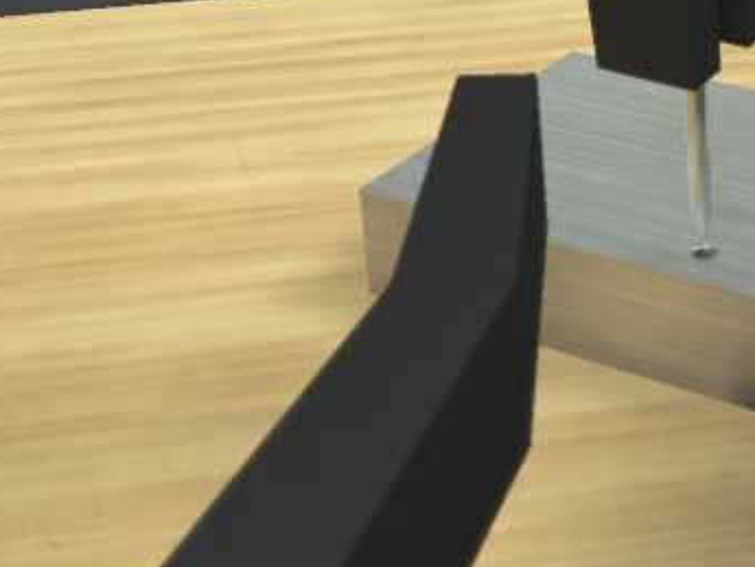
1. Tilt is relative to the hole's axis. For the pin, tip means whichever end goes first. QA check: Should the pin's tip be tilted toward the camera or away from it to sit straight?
The tip should be tilted 5° toward the camera.

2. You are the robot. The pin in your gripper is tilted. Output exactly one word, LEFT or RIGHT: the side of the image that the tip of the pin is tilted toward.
RIGHT
